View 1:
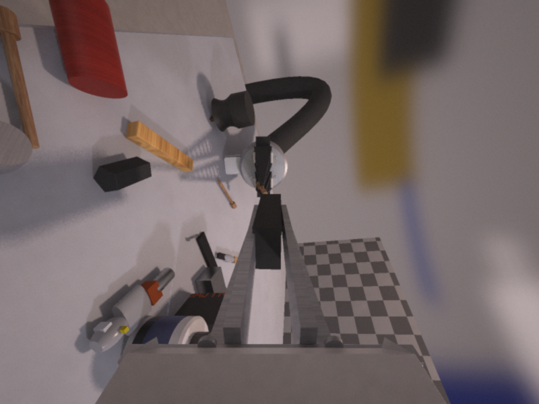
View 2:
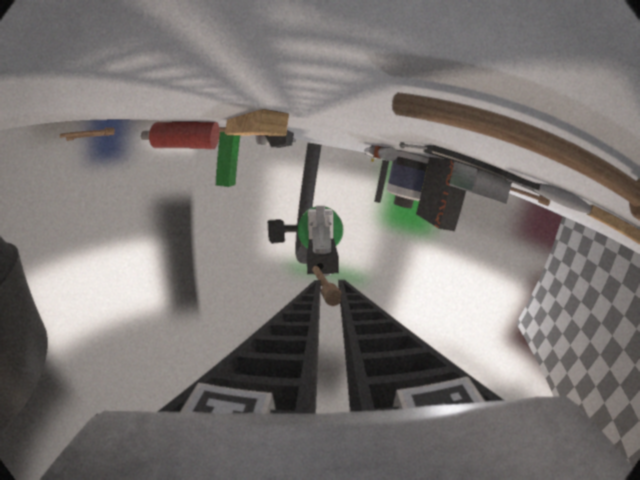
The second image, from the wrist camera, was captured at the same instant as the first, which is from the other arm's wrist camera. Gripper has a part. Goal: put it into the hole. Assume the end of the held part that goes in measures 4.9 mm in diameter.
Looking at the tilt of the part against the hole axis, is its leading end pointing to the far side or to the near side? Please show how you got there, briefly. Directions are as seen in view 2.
Leading end at x=315, y=269
50 mm back along its center line: x=326, y=286
If it were straight, that would be at x=314, y=300
The difference has a component of 13.2 px to the near side
At about 1.54 px/mm, that's 13.2 / 1.54 = 8.6 mm
Its rear end leans asin(8.6 / 50) = 10° that way, so its leading end points to the far side
Answer: far side
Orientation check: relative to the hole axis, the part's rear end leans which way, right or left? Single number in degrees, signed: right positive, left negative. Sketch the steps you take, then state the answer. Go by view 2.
Leading end at x=315, y=269
50 mm back along its center line: x=326, y=286
If it were straight, that would be at x=314, y=300
The difference has a component of 11.8 px right
At about 1.75 px/mm, that's 11.8 / 1.75 = 6.7 mm
Its rear end leans asin(6.7 / 50) = 8° that way, so its leading end points left
Answer: 8
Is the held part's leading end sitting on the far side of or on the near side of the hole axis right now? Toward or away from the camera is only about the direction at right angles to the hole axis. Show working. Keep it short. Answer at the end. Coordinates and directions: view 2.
View 2: leading end at x=315, y=269, hole at x=320, y=266
View 1: leading end at x=265, y=193, hole at x=272, y=206
Let g be the gap along the axis, d the offset away from view 2's camera, and s the offset to the right in view 2
s ≈ -3.8 mm
In view 2 it looks 2.1 mm out along the axis: 0.36 g + 0.93 d + 0.02 s = 2.1
In view 1 it looks -8.1 mm across the axis (right is positive): 0.99 d + 0.12 s = -8.1
Solving: g = 26.0 mm, d = -7.7 mm
Answer: near side
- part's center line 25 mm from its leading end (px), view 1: x=262, y=189
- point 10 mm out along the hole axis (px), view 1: x=272, y=202
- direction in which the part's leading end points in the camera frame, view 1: [0.12, 0.20, -0.97]
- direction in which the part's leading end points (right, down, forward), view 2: [-0.14, -0.08, 0.99]
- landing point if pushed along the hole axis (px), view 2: x=315, y=258
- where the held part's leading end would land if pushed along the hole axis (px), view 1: x=263, y=202
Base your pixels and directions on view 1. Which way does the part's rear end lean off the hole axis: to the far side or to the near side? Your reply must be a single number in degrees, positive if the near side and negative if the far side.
-10
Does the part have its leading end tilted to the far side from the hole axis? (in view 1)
no
